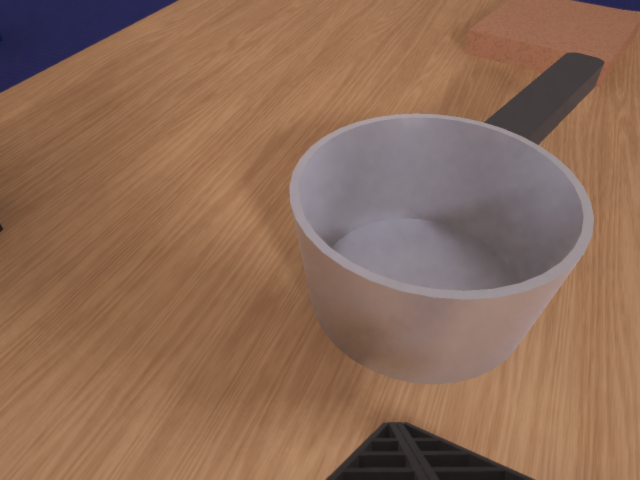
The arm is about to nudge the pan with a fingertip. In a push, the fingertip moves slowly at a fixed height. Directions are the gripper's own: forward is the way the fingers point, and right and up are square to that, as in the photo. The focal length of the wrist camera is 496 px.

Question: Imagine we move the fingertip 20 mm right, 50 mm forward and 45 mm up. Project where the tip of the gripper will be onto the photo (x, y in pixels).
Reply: (426, 279)

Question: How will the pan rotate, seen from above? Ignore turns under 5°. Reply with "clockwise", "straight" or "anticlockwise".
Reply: straight
